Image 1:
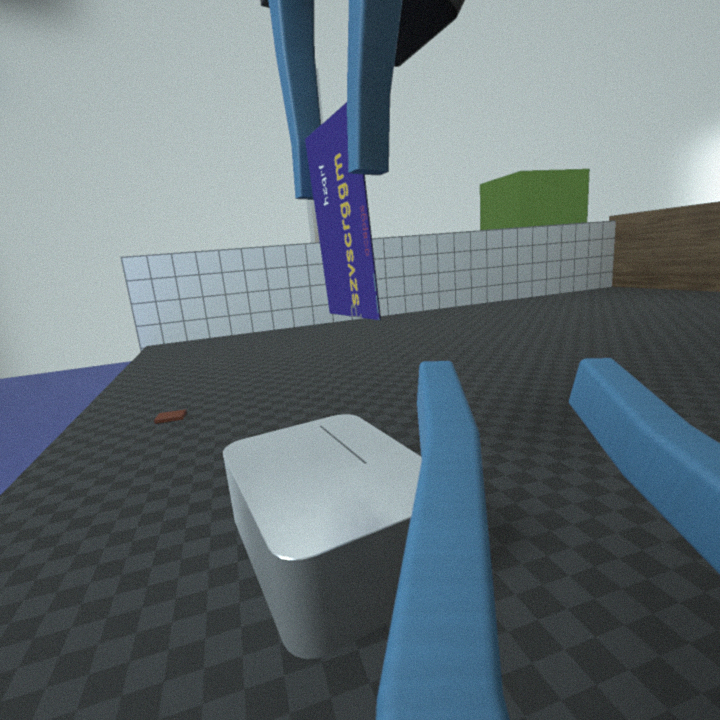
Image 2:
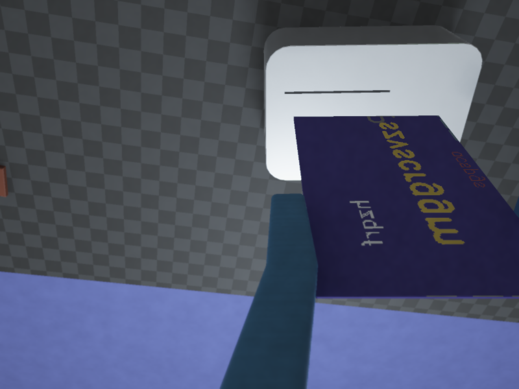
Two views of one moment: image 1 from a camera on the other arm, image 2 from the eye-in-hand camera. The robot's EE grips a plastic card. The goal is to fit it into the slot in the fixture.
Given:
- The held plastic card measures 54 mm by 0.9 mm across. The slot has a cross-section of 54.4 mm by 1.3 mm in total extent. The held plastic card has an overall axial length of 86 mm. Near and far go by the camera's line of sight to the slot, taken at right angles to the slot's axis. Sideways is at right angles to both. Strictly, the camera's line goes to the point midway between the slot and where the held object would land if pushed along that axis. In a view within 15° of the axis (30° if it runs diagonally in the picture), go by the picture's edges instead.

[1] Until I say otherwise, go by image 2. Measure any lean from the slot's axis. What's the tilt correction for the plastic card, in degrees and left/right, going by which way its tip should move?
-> 2° left
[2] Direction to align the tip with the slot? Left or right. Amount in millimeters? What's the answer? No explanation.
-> left, 6 mm
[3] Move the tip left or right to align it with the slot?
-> left
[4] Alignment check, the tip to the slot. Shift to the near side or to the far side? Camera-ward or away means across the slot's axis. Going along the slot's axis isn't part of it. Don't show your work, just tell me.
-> far side
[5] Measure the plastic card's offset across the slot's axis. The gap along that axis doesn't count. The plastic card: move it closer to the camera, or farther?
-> Farther
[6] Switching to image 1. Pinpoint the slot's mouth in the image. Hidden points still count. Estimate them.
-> (340, 442)
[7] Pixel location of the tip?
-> (352, 316)
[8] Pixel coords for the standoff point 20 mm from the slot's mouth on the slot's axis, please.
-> (336, 404)
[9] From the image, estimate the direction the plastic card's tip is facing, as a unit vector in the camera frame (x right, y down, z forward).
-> [0.12, 0.96, 0.23]
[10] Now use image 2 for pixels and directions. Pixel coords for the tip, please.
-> (365, 116)
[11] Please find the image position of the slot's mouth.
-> (337, 92)
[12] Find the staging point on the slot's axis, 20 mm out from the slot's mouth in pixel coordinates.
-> (344, 107)
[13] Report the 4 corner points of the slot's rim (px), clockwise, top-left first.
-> (286, 91), (388, 90), (387, 92), (286, 94)
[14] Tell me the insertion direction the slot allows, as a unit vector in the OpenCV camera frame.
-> [-0.01, -0.56, 0.83]
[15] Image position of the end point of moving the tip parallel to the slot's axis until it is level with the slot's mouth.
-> (337, 66)
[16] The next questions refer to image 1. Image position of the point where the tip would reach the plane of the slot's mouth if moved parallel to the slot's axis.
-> (362, 435)
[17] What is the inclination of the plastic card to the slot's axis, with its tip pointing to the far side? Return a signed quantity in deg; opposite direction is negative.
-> -1
